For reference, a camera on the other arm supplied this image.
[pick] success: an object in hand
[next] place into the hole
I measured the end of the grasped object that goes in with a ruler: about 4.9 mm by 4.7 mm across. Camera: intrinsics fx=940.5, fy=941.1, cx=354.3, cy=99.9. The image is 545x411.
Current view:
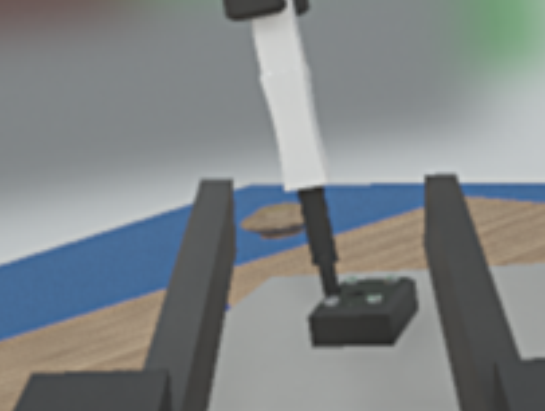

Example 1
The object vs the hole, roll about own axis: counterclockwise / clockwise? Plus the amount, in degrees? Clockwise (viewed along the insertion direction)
Unclear from this view: probably between 6.0 deg clockwise and 65.0 deg counterclockwise. I'd look again from closer, or from another side.

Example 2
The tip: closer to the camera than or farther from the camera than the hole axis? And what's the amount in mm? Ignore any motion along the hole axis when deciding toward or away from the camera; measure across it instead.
Can't tell exactly from this view: probably between 6 mm closer and 6 mm farther. I'd look again from closer, or from another side.

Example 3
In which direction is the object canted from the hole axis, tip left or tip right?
Right
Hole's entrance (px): (355, 294)
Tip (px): (332, 294)
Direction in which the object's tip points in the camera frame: [0.20, 0.98, 0.08]
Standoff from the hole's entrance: 1 mm
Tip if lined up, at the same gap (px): (354, 290)
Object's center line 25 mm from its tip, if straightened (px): (320, 207)
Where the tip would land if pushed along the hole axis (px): (333, 297)
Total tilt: 4.0 deg
